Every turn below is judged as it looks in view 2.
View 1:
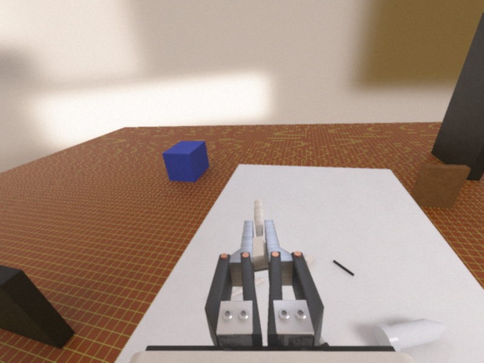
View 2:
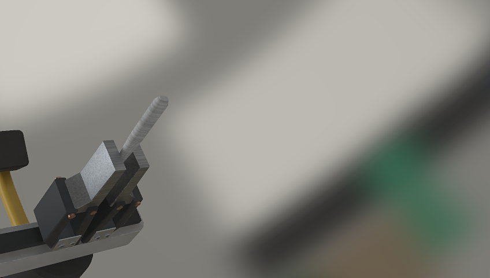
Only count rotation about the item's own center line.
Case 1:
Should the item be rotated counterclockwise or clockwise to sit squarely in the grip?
Counterclockwise
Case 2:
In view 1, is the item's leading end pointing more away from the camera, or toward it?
Away
